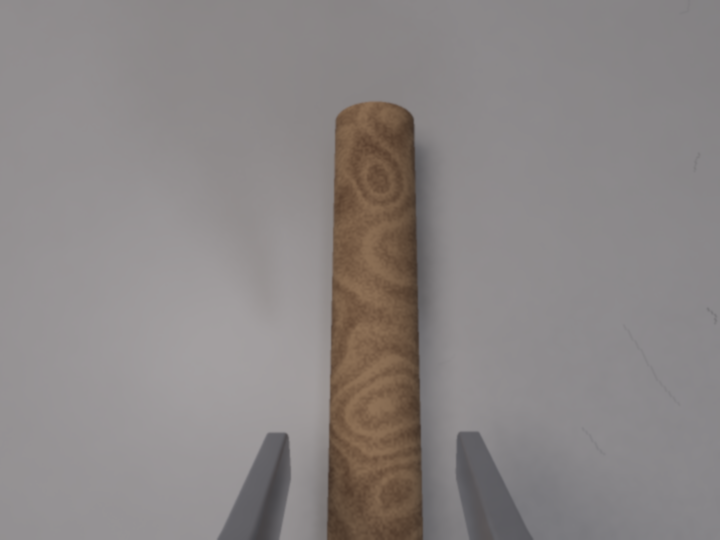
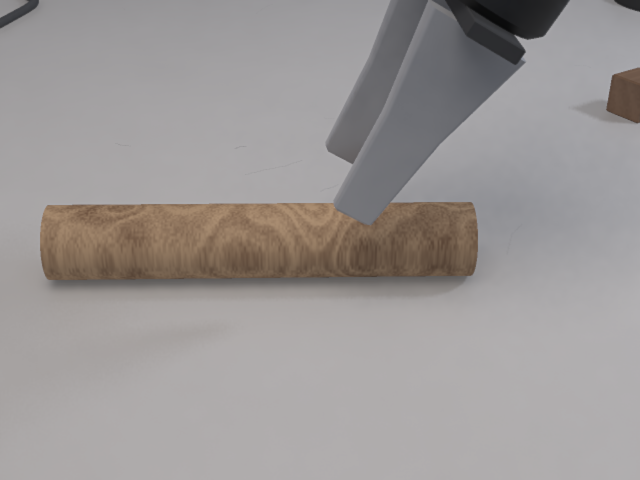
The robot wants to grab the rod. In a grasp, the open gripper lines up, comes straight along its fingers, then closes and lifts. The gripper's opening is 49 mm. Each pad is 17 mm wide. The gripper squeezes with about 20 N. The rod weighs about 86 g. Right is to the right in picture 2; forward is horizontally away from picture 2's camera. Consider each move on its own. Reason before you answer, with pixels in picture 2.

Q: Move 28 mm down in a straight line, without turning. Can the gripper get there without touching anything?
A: Path of the gripper's tip: (345, 183) to (343, 241)
Height above the table: 43 mm to 16 mm
Nothing is in the way.
Answer: Yes

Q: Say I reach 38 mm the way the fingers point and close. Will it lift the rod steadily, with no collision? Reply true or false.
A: Open fingertips: (297, 224) and (301, 283)
Their height above the table: 10 mm
Way in: clear.
The fingers overlap it by 29 mm from their tips.
Width at the pads: 31 mm
Once gripped, the pads press on it head-on.
Weight: about 86 g
Center of mass: (261, 240)
The pads can hold that.
Answer: true

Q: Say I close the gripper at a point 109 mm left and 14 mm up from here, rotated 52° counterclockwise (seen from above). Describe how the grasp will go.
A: Open fingertips: (38, 134) and (122, 164)
Their height above the table: 58 mm
Way in: clear.
Between the pads: nothing. They close 25 mm short of it.
Answer: The fingers miss it, and close on air.

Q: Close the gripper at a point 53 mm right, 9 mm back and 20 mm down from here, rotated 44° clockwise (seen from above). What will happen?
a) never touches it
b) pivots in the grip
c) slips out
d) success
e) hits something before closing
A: Open fingertips: (438, 259) and (504, 216)
Their height above the table: 24 mm
Way in: clear.
The fingers overlap it by 5 mm from their tips.
They meet a corner or a slope.
That's too steep for friction to hold.
Answer: c

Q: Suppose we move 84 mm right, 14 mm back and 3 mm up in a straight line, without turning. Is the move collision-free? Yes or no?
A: Path of the gripper's tip: (345, 183) to (554, 194)
Height above the table: 43 mm to 46 mm
Nothing is in the way.
Answer: Yes
